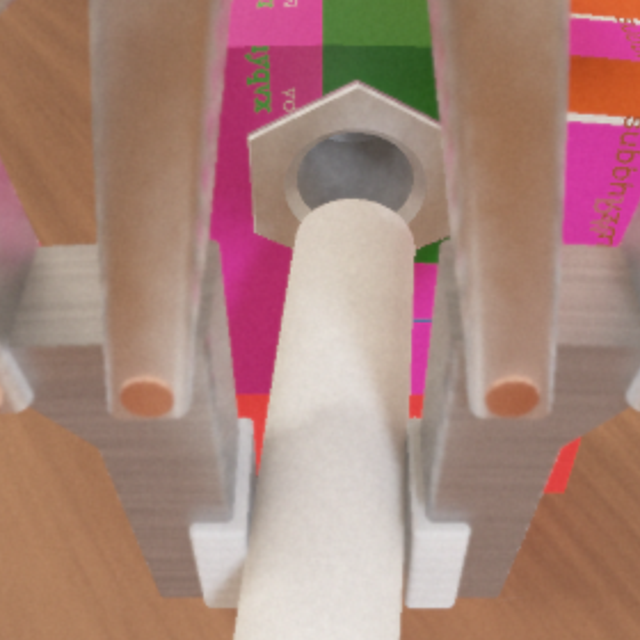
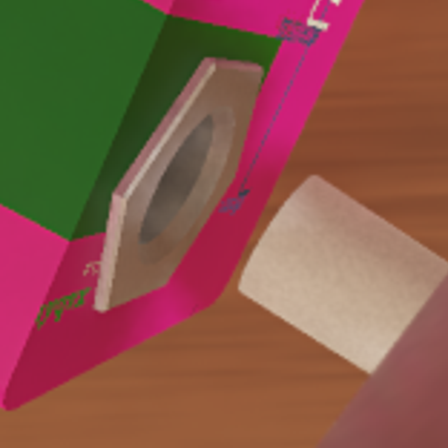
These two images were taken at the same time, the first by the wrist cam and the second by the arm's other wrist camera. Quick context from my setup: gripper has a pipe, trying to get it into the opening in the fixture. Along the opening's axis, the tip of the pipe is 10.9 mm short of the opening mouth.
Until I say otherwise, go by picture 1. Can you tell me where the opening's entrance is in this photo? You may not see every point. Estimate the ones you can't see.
[355, 187]
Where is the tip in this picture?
[354, 246]
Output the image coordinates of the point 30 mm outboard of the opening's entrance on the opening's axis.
[359, 328]
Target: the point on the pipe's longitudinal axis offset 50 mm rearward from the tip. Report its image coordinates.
[325, 547]
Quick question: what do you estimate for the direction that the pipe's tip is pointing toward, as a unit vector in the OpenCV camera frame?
[0.08, -0.83, 0.55]
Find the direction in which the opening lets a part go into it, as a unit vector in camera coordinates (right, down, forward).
[0.00, -0.83, 0.55]
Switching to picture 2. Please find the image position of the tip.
[278, 233]
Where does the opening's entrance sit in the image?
[188, 186]
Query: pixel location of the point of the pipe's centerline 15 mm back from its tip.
[387, 303]
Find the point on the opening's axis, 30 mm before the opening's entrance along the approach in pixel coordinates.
[419, 314]
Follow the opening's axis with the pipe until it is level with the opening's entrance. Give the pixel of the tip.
[194, 187]
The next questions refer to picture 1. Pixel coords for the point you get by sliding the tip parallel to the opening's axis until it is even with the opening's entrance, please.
[353, 200]
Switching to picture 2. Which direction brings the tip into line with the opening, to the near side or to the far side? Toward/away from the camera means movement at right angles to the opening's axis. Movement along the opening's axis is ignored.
near side
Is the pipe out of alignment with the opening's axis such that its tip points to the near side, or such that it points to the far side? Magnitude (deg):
near side, 1 degree
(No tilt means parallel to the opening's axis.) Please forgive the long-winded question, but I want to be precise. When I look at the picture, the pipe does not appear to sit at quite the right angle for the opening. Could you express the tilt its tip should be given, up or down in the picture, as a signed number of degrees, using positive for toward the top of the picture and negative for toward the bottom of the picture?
-4°
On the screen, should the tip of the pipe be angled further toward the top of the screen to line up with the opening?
No
